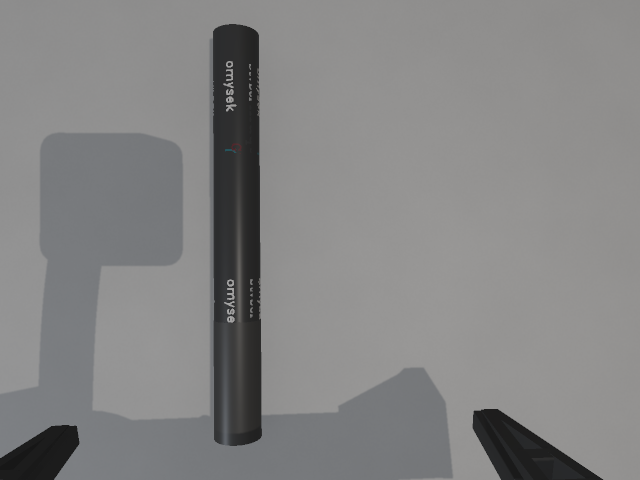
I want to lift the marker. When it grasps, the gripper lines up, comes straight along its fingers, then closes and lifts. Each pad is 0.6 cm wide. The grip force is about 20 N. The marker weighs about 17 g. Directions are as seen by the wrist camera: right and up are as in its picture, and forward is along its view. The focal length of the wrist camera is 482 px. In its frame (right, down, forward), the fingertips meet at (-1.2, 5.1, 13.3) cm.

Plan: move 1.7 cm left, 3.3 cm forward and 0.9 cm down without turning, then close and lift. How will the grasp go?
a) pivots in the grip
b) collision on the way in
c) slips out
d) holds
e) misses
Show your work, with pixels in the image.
Open fingertips: (78, 421) and (393, 409)
Their height above the table: 0.8 cm
Way in: clear.
The fingers overlap it by 0.9 cm from their tips.
Width at the pads: 1.5 cm
Once gripped, the pads press on it about 5° from head-on.
Weight: about 17 g
Center of mass: (237, 234)
The pads can hold that.
Answer: d

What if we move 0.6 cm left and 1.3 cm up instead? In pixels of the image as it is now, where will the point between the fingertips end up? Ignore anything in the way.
(256, 378)

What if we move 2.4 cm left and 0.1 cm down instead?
(189, 429)

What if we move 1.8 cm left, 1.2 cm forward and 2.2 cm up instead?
(220, 337)

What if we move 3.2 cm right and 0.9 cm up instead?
(394, 392)

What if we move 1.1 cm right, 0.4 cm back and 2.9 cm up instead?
(316, 324)

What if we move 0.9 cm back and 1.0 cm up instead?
(274, 400)

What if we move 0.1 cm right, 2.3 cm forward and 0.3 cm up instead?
(288, 389)
